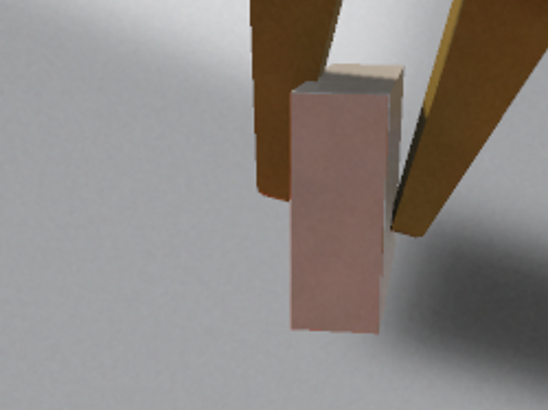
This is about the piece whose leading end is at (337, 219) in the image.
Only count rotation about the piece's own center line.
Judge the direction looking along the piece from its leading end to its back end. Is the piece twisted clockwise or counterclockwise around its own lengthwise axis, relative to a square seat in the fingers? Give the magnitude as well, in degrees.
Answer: 14° counterclockwise
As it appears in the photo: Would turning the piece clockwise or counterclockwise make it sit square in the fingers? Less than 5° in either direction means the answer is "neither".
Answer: clockwise
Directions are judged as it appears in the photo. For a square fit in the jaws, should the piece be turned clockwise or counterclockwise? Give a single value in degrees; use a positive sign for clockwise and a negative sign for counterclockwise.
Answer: +14
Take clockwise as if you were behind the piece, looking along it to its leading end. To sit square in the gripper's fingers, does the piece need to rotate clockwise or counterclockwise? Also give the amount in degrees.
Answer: 14° counterclockwise
